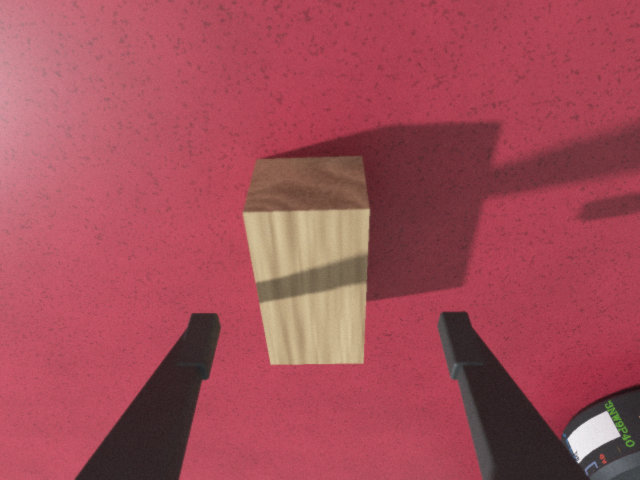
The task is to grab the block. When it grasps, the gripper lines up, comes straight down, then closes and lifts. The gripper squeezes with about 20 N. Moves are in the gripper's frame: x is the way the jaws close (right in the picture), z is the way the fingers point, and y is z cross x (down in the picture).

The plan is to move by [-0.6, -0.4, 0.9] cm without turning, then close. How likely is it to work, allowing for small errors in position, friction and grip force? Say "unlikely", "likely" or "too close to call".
too close to call
